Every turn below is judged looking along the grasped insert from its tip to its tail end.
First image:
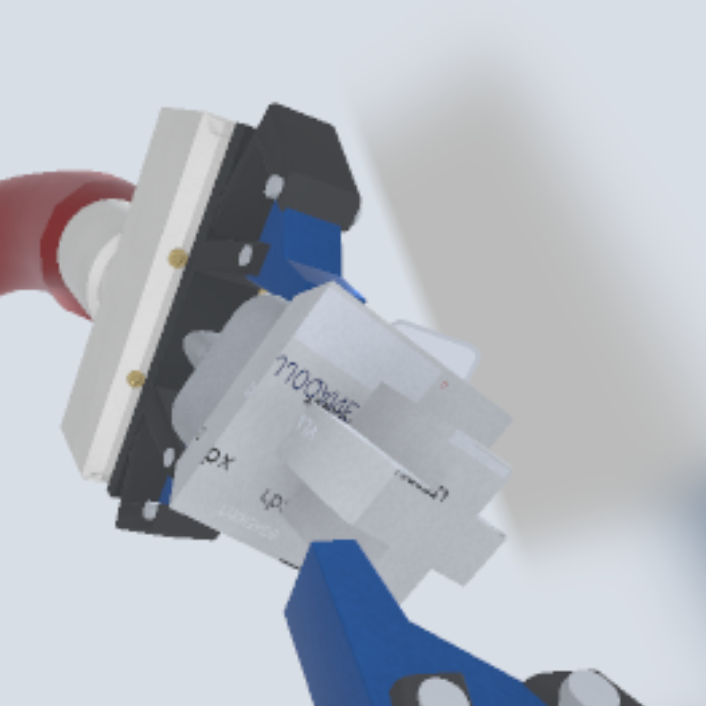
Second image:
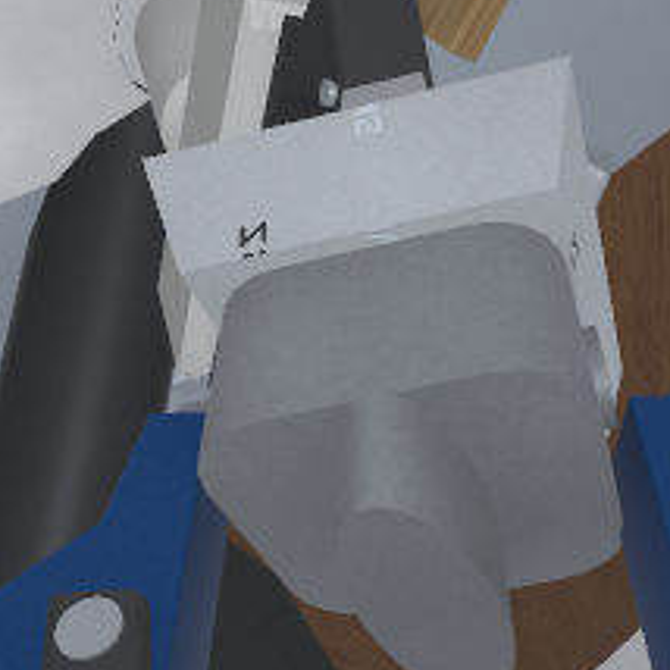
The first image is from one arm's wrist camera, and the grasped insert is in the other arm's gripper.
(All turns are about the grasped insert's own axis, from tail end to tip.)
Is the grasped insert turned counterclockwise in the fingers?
no
